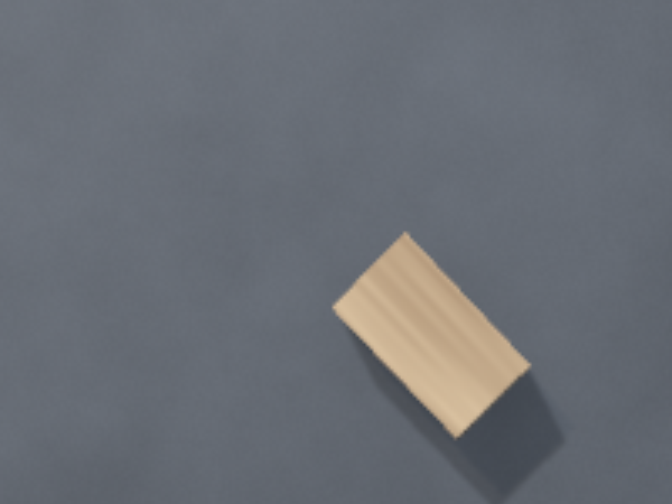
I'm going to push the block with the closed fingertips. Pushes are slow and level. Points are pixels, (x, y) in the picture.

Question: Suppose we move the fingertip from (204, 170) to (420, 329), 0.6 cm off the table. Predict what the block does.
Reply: It slides along with almost no turn.
